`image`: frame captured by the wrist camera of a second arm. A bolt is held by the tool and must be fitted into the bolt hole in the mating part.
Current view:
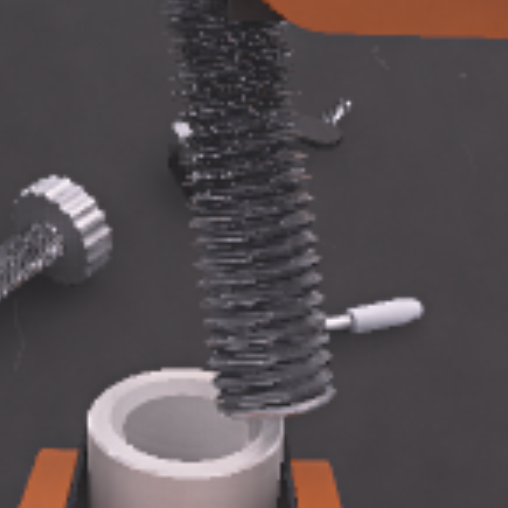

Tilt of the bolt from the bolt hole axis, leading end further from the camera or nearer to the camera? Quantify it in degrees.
Nearer, 17 degrees
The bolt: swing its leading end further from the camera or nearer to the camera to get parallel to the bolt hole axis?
Further
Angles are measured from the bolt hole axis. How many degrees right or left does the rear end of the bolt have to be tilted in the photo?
11° right.
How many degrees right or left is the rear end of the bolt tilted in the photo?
11° left.
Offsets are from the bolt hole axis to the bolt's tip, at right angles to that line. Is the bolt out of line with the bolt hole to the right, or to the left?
right
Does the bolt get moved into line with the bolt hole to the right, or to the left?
left
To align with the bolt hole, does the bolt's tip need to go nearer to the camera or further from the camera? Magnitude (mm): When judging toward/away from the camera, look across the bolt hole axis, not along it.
Nearer, 0.9 mm
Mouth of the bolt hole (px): [186, 418]
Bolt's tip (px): [275, 402]
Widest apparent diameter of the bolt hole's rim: 127 px
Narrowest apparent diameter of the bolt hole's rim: 69 px
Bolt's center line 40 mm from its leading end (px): [234, 86]
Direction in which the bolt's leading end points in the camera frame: [0.14, 0.96, 0.24]
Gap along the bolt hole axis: 2.7 mm
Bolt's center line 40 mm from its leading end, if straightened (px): [302, 100]
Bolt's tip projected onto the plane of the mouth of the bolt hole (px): [273, 420]
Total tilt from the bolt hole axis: 21 degrees
